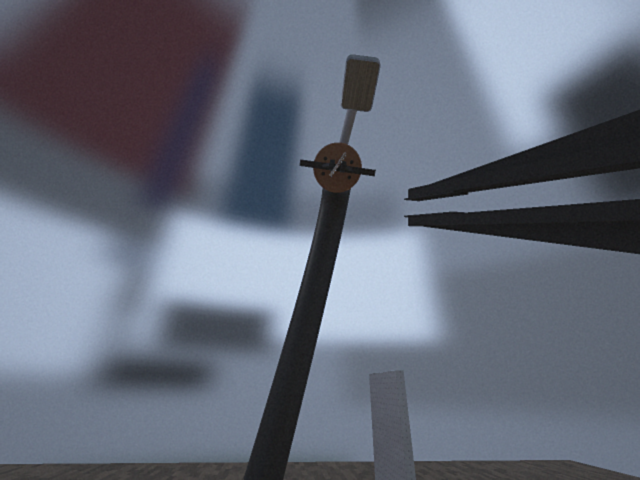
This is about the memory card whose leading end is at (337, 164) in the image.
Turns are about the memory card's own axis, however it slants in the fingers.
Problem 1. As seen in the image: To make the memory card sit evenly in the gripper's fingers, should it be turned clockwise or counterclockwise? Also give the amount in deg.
counterclockwise, 27°

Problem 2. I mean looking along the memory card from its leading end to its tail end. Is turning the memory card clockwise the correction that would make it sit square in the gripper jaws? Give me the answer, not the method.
no
